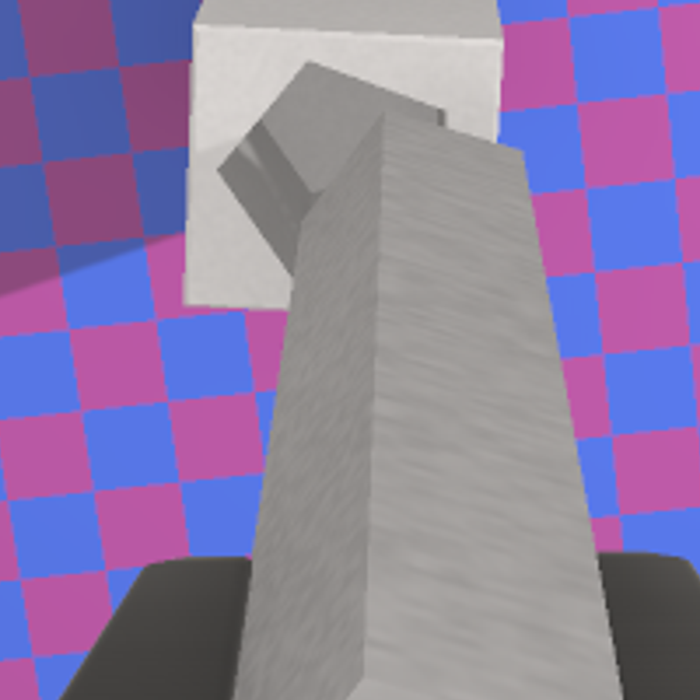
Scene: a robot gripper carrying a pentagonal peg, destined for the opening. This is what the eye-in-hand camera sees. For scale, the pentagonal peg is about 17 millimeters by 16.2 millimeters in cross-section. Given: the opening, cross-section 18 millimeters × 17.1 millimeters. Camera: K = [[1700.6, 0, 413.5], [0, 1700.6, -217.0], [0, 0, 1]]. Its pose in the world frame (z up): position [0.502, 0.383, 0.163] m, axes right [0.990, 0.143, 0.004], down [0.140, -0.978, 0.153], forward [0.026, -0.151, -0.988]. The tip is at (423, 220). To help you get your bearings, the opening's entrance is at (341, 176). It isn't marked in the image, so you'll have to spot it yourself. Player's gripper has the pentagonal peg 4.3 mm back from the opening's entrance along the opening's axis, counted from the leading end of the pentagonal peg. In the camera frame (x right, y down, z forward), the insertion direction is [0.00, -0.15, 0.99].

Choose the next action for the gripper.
Twist the pentagonal peg 4° clockwise, as seen from its rear end. Move the pentagonal peg 0.6 cm left and 0.1 cm towards the camera. Then slide it straight in.
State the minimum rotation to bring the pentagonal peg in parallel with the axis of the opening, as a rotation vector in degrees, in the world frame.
[0, 0, 0]
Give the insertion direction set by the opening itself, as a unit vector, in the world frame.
[0.00, 0.00, -1.00]
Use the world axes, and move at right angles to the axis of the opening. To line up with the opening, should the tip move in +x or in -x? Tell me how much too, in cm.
-x, 0.6 cm
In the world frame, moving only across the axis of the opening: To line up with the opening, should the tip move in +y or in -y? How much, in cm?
+y, 0.1 cm
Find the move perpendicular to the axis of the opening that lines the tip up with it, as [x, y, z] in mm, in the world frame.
[-6.3, 0.8, 0.0]
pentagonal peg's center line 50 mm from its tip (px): (434, 678)
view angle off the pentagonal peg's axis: 23°
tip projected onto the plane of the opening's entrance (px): (423, 197)
